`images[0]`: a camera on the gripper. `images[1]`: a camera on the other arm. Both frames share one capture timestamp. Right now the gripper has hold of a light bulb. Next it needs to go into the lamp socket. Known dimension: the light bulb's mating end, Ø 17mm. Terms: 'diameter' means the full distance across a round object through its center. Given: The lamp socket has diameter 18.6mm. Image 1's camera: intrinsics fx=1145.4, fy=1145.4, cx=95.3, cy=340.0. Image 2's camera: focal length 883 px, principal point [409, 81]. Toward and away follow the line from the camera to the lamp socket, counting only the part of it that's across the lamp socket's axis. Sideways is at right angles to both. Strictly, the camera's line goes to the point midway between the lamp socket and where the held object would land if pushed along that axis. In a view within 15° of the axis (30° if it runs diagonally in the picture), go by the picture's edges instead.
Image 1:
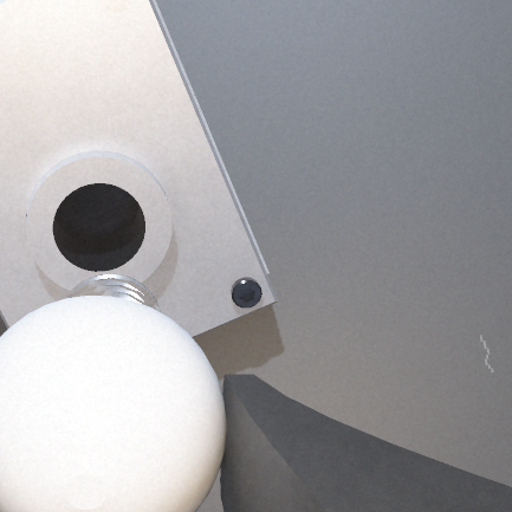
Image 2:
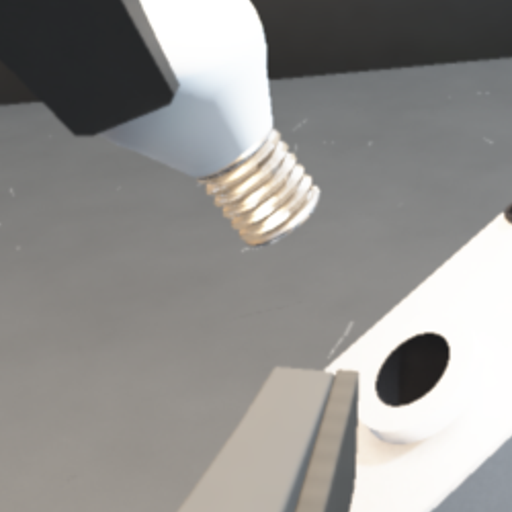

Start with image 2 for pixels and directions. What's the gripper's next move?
Tilt the light bulb's rear end 4 deg left and 5 deg toward the camera, pivoting on its leading end. Then guide it straight in.
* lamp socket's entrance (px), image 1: [99, 228]
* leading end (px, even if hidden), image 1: [111, 319]
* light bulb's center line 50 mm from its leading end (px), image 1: [88, 471]
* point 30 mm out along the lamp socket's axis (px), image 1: [106, 282]
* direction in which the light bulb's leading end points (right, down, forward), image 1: [0.07, -0.39, 0.92]
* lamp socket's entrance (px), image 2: [412, 368]
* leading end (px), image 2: [283, 218]
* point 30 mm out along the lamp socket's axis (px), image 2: [332, 272]
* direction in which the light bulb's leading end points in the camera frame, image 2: [0.51, 0.80, 0.31]
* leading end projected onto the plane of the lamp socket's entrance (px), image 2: [410, 369]
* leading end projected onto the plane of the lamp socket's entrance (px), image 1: [99, 229]
